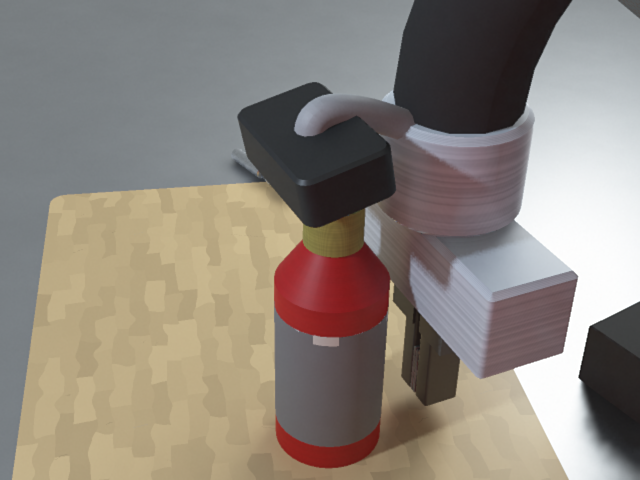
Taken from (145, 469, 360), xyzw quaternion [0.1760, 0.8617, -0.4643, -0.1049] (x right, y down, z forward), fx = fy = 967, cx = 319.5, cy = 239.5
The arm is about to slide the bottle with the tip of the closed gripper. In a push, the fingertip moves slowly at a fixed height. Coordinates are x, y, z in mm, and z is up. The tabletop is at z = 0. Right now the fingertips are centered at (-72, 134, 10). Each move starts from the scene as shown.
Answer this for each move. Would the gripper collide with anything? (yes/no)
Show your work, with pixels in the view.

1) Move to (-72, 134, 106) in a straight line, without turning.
Path of the gripper's tip: (428, 385) to (443, 236)
Height above the table: 10 mm to 106 mm
Nothing is in the way.
Answer: no

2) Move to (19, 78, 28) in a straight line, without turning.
Path of the gripper's tip: (428, 385) to (233, 339)
Height above the table: 10 mm to 28 mm
After 12 mm, the body of the gripper hits the bottle at (384, 267).
Answer: yes

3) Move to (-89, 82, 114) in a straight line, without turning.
Path of the gripper's tip: (428, 385) to (423, 166)
Height above the table: 10 mm to 114 mm
Nothing is in the way.
Answer: no

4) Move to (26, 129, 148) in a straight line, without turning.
Path of the gripper's tip: (428, 385) to (248, 195)
Height above the table: 10 mm to 148 mm
After 16 mm, the body of the gripper hits the bottle at (385, 267).
Answer: yes

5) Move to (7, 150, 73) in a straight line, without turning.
Path of the gripper's tip: (428, 385) to (305, 348)
Height above the table: 10 mm to 73 mm
After 12 mm, the body of the gripper hits the bottle at (385, 267).
Answer: yes
